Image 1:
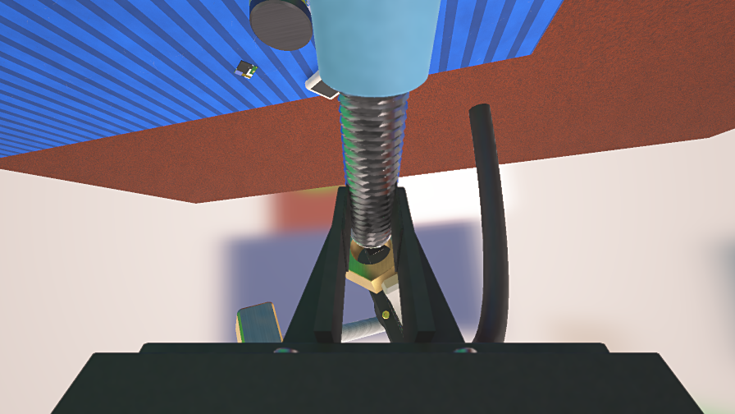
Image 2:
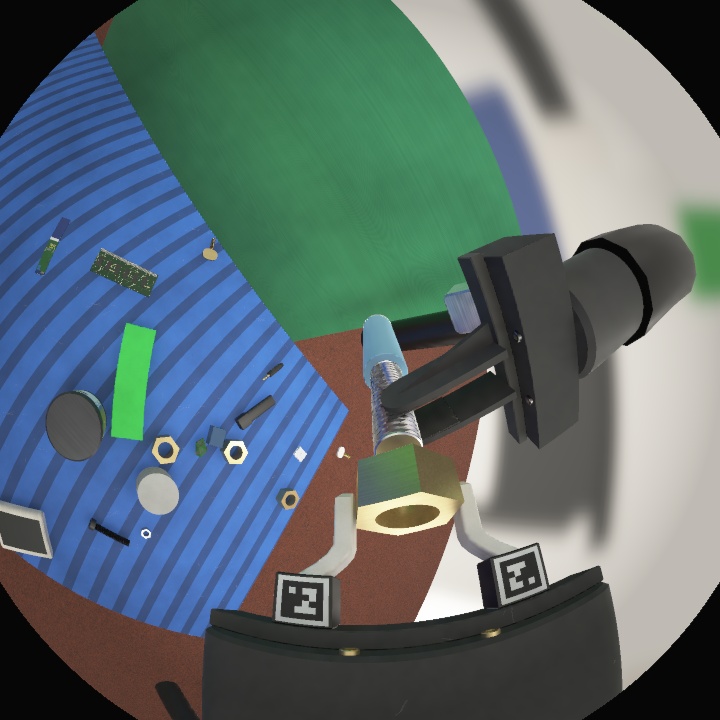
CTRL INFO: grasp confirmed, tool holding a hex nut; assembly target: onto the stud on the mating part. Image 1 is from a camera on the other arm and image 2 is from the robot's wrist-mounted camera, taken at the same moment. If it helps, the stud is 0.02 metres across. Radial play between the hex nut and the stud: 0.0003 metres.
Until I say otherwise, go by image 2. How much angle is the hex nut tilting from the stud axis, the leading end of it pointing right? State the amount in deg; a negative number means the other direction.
1
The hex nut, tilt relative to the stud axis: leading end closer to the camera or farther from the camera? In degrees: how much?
11° closer
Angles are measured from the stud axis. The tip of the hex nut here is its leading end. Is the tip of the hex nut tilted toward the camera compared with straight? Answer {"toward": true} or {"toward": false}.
{"toward": true}
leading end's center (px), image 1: (370, 245)
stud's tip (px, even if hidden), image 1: (370, 231)
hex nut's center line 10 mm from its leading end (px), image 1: (373, 254)
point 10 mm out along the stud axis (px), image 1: (370, 243)
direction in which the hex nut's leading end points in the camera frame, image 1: [-0.18, -0.59, -0.79]
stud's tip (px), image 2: (399, 452)
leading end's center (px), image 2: (402, 474)
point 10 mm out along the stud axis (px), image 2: (401, 470)
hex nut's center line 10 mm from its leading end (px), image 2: (405, 499)
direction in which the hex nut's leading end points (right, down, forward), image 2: [0.00, -0.56, 0.83]
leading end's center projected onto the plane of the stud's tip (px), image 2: (399, 452)
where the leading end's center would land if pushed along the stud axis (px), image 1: (370, 231)
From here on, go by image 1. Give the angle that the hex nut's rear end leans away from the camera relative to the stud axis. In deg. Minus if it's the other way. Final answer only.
5
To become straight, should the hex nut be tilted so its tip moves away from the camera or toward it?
It should be tilted so its tip moves away from the camera.
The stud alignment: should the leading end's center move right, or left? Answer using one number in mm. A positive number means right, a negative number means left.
0.1
